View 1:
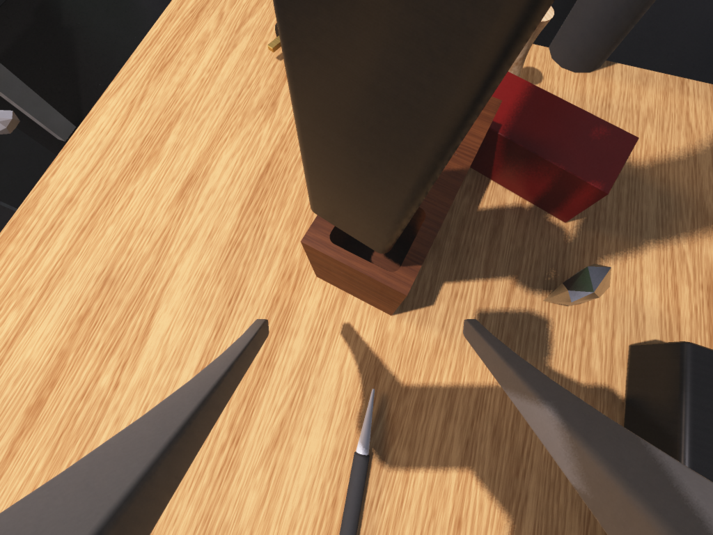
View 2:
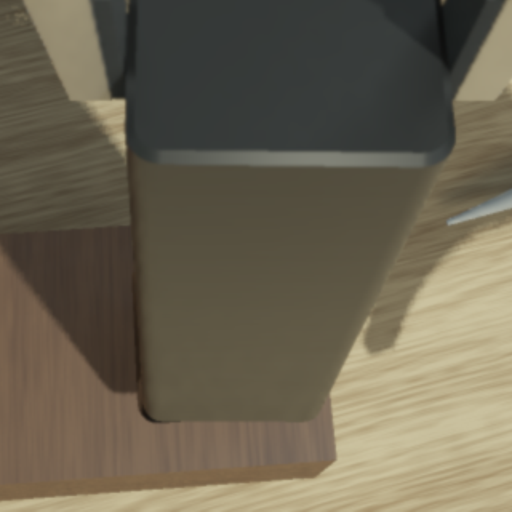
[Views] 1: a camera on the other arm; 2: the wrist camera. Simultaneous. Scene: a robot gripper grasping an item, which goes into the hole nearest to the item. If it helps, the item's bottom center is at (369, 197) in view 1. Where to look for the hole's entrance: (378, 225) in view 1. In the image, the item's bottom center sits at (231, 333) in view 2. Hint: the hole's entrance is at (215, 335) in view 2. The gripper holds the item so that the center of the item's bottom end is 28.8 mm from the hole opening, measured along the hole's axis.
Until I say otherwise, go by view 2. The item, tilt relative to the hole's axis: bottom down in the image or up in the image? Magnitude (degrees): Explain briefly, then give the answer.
Bottom at (231, 333)
50 mm back along its center line: (244, 260)
If it were straight, that would be at (236, 286)
The difference has a component of 26.6 px up in the image
At about 5.33 px/mm, that's 26.6 / 5.33 = 5.0 mm
Its top leans asin(5.0 / 50) = 6° that way, so its bottom points down in the image
So: 6° down

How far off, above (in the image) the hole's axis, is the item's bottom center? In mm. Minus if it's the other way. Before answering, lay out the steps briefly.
Bottom at (231, 333), hole at (215, 335)
Gap along the axis ≈ 28.8 mm
Pushed straight in, it lands at (229, 353)
Its miss has a component of 18.8 px down in the image
Scale that way ≈ 4.14 px/mm
Offset = 18.8 / 4.14 = 4.5 mm
So: -4.5

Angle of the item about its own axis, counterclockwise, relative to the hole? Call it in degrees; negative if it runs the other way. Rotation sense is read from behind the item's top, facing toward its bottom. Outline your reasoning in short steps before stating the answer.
Across its bottom, its midline runs from (150, 332) to (313, 334)
Matched to the hole, that would run from (150, 338) to (313, 328)
So it's rolled about 4° clockwise
So: -4

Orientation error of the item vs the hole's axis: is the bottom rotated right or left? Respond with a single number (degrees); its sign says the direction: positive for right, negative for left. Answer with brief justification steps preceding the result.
Bottom at (231, 333)
50 mm back along its center line: (244, 260)
If it were straight, that would be at (236, 286)
The difference has a component of 8.2 px right
At about 5.35 px/mm, that's 8.2 / 5.35 = 1.5 mm
Its top leans asin(1.5 / 50) = 2° that way, so its bottom points left
So: -2
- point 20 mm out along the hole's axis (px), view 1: (381, 206)
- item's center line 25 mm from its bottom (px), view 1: (378, 165)
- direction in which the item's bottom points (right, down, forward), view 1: [-0.07, 0.22, 0.97]
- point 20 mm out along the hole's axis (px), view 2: (215, 320)
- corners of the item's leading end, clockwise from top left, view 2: (151, 254), (310, 255), (317, 417), (148, 416)
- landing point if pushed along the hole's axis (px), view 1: (367, 226)

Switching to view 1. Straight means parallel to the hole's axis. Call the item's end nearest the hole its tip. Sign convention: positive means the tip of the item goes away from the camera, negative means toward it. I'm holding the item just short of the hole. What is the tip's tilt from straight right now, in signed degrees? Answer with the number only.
4

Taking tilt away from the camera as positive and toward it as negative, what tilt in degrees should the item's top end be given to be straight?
+4°
